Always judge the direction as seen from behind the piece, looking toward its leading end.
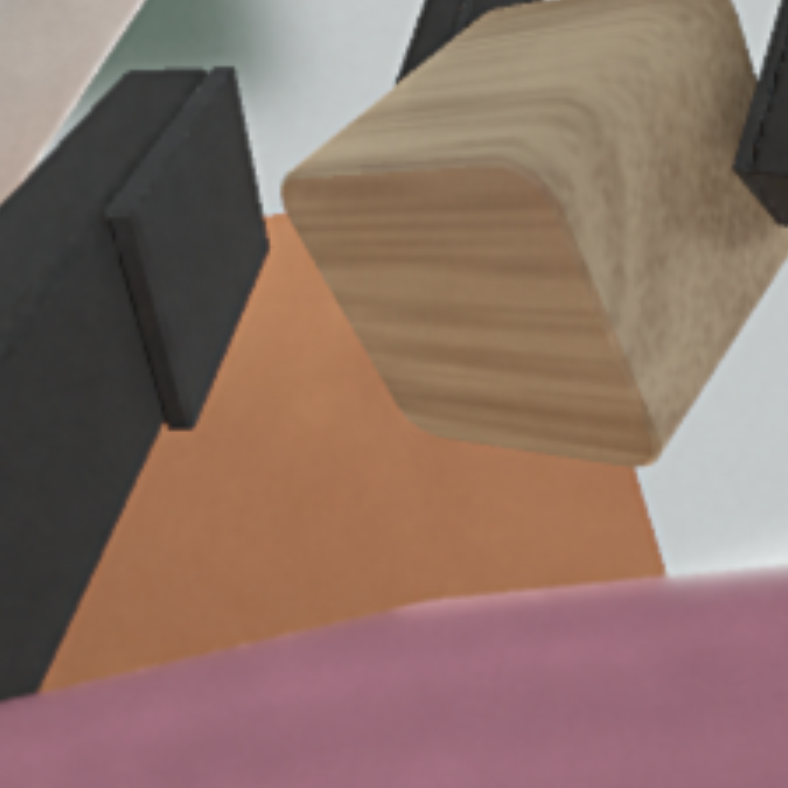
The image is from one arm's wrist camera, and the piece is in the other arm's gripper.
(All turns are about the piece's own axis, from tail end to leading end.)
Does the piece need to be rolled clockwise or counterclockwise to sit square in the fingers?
counterclockwise

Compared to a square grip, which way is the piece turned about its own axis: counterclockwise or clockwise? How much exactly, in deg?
clockwise, 10°
